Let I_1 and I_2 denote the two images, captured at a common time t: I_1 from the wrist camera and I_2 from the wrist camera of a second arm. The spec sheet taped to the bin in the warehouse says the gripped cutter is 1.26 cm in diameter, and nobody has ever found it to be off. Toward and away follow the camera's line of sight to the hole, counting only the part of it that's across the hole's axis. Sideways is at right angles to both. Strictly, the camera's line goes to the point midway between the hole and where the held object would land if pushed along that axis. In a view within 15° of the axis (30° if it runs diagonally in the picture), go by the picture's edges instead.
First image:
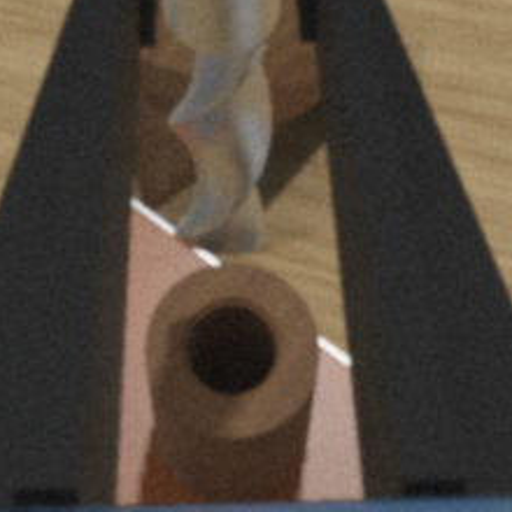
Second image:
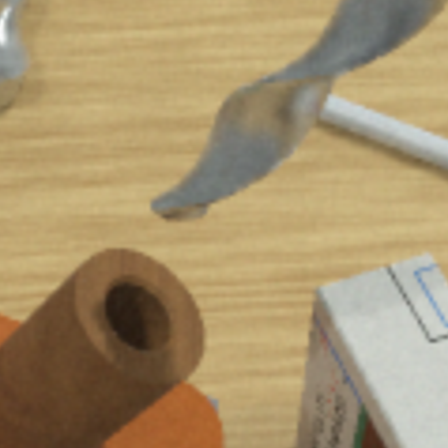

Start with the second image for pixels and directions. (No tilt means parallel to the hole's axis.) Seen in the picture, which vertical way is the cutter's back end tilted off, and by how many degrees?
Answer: Up, 2°
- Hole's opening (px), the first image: (232, 347)
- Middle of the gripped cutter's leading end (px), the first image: (218, 235)
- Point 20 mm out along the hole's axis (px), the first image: (232, 299)
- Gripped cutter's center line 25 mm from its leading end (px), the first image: (219, 150)
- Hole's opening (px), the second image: (141, 314)
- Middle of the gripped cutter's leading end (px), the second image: (180, 205)
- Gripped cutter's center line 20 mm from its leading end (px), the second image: (256, 129)
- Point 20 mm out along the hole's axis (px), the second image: (212, 253)
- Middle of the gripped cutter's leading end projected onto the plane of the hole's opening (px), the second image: (107, 273)
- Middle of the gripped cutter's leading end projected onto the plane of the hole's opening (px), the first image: (219, 290)
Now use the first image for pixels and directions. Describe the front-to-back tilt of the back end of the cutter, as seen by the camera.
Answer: Leaning away from the camera
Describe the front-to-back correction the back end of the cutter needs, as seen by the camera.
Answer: Leaning toward the camera
